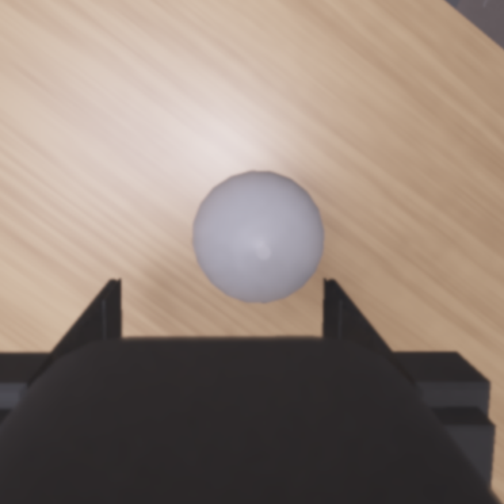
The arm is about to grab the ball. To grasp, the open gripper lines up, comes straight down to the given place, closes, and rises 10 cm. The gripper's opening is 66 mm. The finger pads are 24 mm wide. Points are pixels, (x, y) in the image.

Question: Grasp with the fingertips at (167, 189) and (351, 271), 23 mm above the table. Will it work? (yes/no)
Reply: yes
